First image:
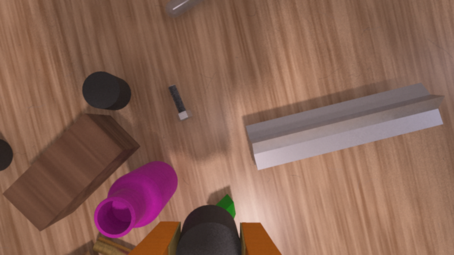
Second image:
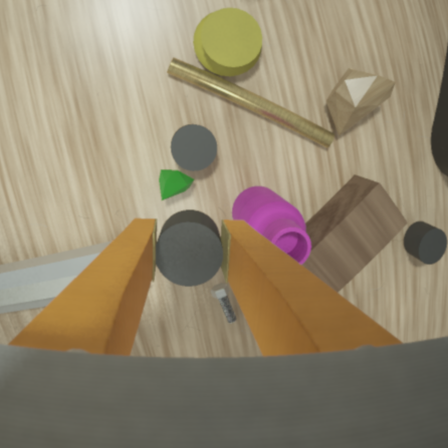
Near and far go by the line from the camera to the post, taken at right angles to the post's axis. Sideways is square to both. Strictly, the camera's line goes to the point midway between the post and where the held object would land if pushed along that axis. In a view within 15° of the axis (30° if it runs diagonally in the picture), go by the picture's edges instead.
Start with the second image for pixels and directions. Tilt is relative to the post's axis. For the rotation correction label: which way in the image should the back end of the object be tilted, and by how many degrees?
Right, 3.1°
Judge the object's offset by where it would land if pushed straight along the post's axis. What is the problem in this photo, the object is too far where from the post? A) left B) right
A
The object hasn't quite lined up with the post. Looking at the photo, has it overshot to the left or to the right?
It has overshot to the left.
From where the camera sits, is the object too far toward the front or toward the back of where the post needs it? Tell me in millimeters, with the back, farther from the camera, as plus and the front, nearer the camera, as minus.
-25.6 mm
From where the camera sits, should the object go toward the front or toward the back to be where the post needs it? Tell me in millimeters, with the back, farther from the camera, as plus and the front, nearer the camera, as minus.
+25.6 mm
